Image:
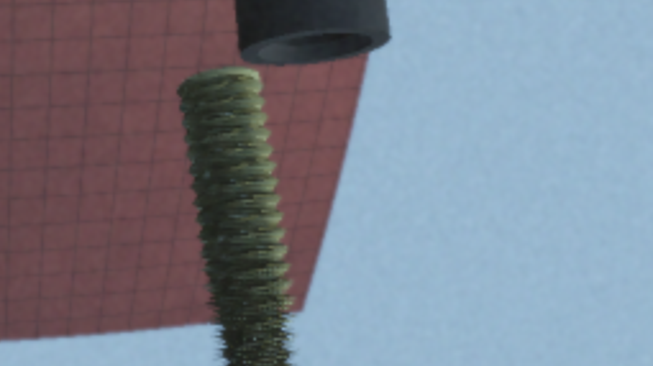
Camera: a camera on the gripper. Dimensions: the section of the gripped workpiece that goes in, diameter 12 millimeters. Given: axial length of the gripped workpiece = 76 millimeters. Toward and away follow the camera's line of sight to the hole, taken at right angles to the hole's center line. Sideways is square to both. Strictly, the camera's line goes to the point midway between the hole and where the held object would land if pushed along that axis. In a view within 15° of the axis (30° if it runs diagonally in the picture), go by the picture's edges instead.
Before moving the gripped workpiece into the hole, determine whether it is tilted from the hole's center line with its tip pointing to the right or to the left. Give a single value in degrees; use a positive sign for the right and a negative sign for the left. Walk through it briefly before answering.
Tip at [217, 80]
30 mm back along its center line: [249, 298]
If it were straight, that would be at [230, 300]
The difference has a component of 20.4 px to the right
At about 7.56 px/mm, that's 20.4 / 7.56 = 2.7 mm
Its back end leans asin(2.7 / 30) = 5° that way, so its tip points to the left
Answer: -5

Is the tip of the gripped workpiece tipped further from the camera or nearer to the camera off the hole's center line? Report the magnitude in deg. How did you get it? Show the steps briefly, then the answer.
If it were straight, the gripped workpiece would be seen about 79° from end-on
It's seen about 71° from end-on
Its back end leans 79 - 71 = 8° nearer to the camera, so its tip points further from the camera
Answer: 8° further

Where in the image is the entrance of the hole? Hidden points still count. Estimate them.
[315, 48]

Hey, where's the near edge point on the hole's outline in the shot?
[317, 37]

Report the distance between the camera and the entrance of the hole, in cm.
13.0 cm

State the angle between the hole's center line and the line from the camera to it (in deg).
78

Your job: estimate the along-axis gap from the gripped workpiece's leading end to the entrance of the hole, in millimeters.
3.9

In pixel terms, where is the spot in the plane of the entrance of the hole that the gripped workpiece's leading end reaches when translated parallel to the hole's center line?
[215, 53]
